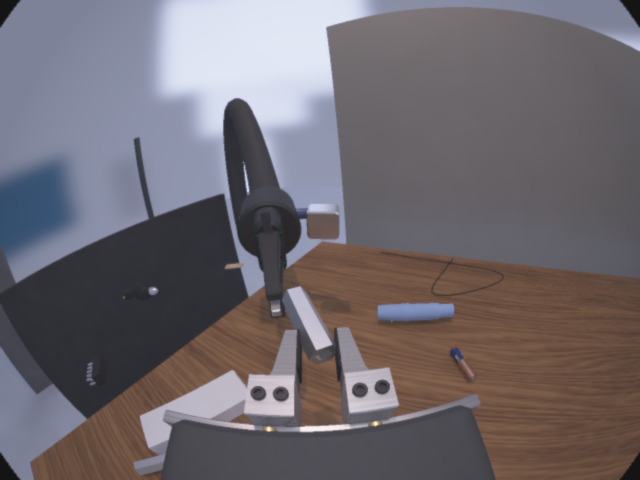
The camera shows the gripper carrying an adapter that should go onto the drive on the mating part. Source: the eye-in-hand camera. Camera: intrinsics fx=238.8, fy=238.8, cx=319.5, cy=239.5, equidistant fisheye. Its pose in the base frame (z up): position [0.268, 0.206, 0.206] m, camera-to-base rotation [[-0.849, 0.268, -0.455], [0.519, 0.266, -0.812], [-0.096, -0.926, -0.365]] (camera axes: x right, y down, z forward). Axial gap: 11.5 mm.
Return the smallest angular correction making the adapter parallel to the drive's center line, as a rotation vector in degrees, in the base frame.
[0, -2, -10]

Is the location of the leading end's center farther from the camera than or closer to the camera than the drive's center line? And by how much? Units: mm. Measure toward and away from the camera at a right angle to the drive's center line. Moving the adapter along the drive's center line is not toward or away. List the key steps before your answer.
Leading end at [294, 296], drive at [276, 313]
Gap along the axis ≈ 11.5 mm
Pushed straight on, it lands at [291, 283]
Its miss has a component of 28.0 px closer to the camera
Scale that way ≈ 1.11 px/mm
Offset = 28.0 / 1.11 = 25.2 mm
So: Closer, 25.2 mm

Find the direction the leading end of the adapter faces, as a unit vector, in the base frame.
[-0.16, -0.97, 0.17]

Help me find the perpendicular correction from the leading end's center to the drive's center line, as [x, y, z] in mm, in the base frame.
[11.8, -8.5, -24.1]

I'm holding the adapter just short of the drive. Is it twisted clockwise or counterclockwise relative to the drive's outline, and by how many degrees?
Counterclockwise, 29 degrees.
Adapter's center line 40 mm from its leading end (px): [321, 350]
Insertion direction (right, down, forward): [-0.22, -0.49, 0.84]
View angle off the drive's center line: 47°
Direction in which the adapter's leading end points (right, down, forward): [-0.39, -0.46, 0.80]
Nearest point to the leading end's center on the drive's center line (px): [278, 326]
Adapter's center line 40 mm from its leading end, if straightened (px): [306, 353]
